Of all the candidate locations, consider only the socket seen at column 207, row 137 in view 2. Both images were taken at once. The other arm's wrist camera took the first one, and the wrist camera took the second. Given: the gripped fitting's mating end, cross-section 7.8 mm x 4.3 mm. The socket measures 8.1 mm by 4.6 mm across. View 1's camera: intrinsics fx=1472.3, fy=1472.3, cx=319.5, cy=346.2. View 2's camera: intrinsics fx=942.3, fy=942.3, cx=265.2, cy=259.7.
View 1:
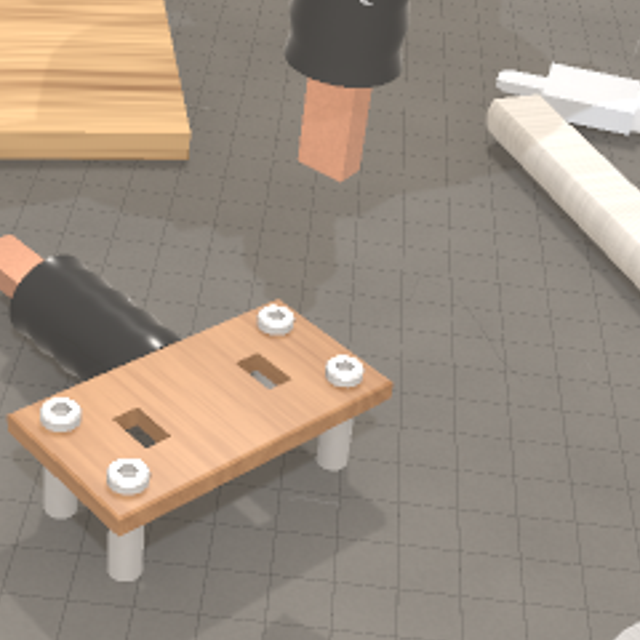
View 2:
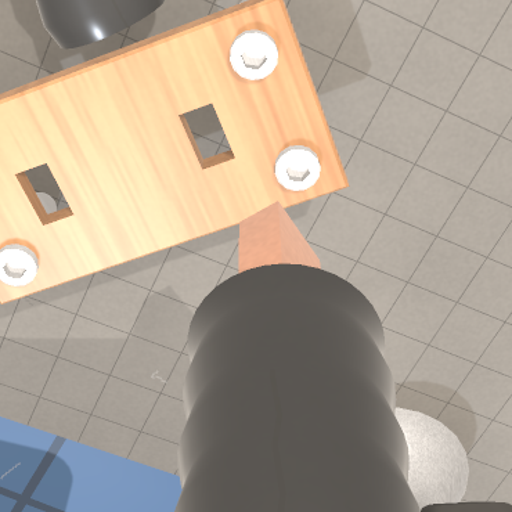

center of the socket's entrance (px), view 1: [263, 371]
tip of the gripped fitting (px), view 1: [328, 166]
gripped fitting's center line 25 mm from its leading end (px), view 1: [350, 7]
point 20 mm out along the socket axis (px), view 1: [274, 262]
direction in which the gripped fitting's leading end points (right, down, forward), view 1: [-0.11, 0.77, 0.62]
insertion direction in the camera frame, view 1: [-0.10, 0.80, 0.59]
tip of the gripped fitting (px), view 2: [279, 239]
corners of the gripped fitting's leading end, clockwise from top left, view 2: [239, 220], [278, 198], [319, 258], [281, 277]
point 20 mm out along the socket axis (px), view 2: [201, 205]
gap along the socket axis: 33 mm
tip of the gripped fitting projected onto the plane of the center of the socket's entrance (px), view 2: [270, 114]
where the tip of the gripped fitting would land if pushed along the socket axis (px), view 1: [305, 351]
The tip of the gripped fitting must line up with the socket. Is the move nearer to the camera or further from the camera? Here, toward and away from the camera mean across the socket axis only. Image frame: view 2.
further
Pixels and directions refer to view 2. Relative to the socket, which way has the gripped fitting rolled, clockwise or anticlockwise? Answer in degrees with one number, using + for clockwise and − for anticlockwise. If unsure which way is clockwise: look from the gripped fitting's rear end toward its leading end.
-12
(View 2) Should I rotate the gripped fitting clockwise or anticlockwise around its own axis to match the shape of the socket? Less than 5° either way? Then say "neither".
clockwise
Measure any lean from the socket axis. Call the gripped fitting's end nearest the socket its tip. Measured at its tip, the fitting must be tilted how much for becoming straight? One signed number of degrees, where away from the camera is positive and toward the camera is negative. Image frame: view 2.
+2°
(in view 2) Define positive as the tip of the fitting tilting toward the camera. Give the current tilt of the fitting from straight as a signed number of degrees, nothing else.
2
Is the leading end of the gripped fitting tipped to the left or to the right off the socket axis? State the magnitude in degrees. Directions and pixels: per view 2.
0°
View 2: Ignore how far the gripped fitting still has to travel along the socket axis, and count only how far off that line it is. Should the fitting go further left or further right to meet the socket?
left
